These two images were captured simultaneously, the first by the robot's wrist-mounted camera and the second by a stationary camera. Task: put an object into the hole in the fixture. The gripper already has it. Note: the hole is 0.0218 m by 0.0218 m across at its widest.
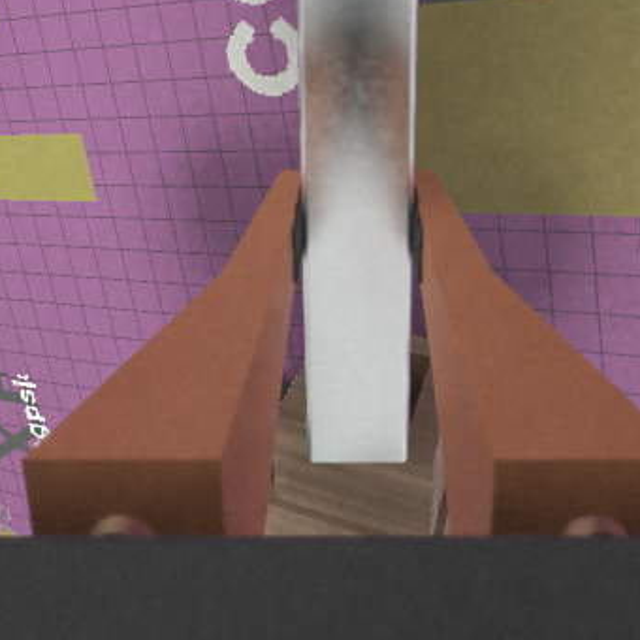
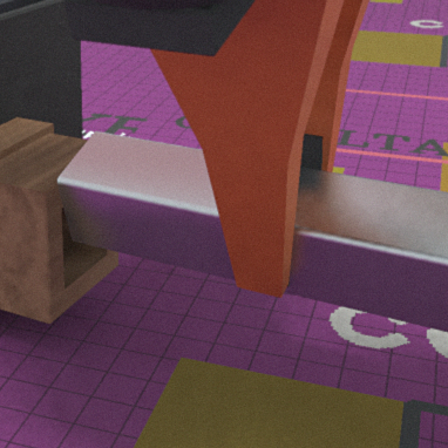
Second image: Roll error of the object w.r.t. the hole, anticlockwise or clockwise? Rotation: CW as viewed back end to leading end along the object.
anticlockwise

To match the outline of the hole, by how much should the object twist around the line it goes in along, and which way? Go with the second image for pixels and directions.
Clockwise, 19°.

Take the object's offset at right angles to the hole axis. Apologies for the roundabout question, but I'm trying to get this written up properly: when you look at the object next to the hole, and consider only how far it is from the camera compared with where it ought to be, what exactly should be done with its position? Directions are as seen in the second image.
Move it farther from the camera

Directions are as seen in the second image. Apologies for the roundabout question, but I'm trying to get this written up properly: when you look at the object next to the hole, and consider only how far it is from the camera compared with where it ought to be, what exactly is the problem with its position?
It's too close to the camera

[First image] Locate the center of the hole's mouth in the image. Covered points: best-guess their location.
(374, 378)

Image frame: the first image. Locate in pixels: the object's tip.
(357, 420)

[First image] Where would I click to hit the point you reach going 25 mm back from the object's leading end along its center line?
(357, 317)

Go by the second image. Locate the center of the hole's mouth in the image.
(86, 232)

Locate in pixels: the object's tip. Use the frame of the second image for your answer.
(85, 186)

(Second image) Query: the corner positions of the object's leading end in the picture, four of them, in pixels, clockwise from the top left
(97, 128), (110, 192), (73, 243), (56, 179)

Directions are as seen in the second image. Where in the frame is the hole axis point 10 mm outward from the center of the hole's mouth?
(121, 241)

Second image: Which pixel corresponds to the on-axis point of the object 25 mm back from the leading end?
(179, 206)

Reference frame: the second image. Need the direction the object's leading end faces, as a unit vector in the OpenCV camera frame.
[-0.87, -0.23, 0.44]

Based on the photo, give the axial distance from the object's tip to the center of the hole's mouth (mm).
0

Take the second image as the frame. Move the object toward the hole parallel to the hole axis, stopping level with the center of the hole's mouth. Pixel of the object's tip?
(84, 186)

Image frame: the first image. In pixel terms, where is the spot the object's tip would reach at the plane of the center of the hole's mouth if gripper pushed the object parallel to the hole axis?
(357, 421)
